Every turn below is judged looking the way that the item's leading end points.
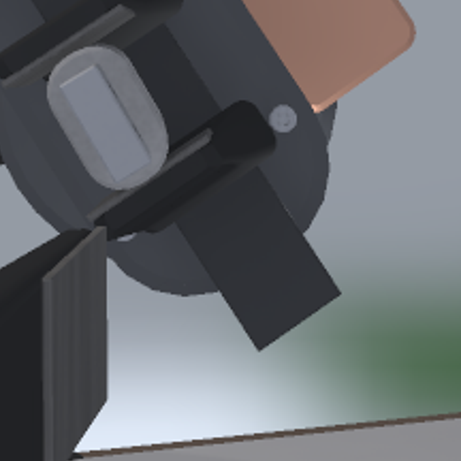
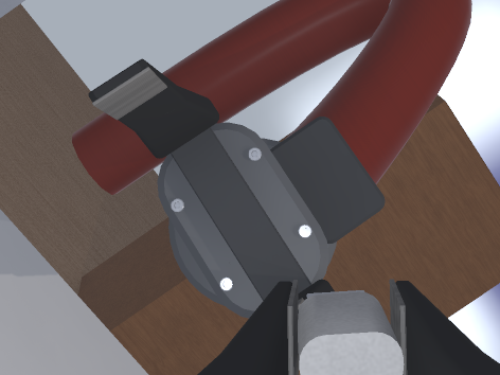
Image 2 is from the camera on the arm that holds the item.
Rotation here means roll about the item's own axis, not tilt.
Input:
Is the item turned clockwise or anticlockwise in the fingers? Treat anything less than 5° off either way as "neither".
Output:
neither

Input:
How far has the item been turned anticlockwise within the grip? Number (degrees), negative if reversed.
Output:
3
